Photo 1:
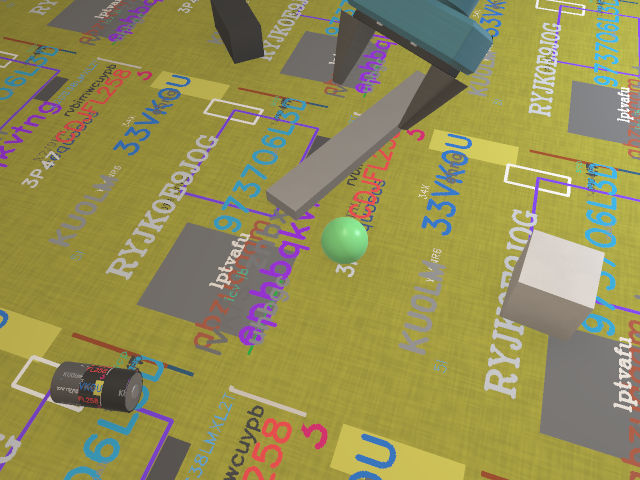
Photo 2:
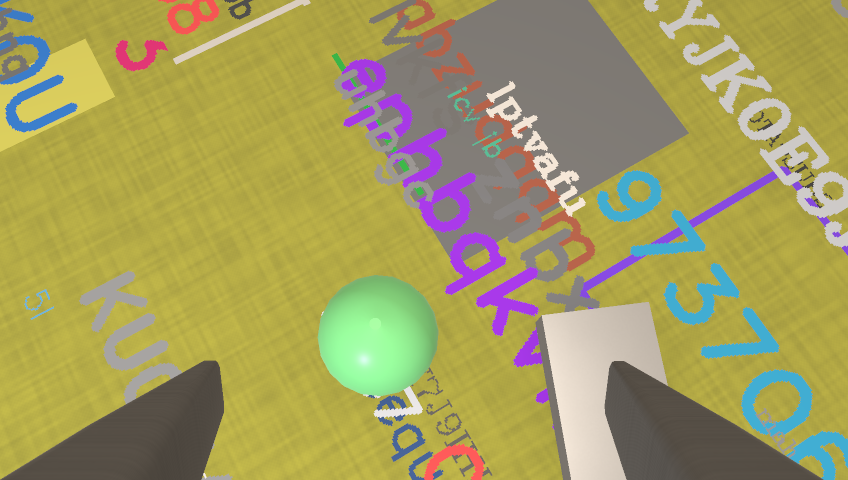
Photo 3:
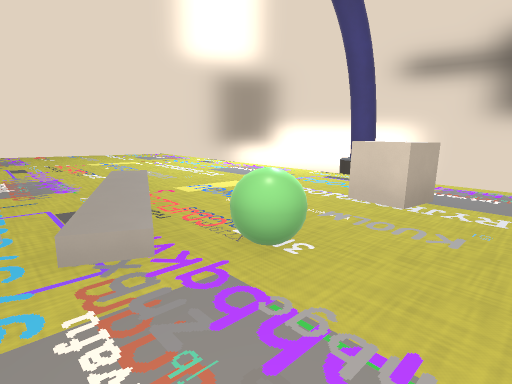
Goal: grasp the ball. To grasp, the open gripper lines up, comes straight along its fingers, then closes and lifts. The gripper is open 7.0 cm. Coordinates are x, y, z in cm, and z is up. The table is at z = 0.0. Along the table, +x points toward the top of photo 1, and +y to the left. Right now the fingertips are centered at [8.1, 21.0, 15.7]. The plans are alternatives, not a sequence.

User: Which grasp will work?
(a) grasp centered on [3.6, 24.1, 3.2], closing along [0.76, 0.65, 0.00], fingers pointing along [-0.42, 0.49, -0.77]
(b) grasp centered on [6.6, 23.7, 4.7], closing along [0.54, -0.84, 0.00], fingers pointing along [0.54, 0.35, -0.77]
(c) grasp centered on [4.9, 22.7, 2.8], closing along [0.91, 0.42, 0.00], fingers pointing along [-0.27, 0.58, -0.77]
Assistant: (c)
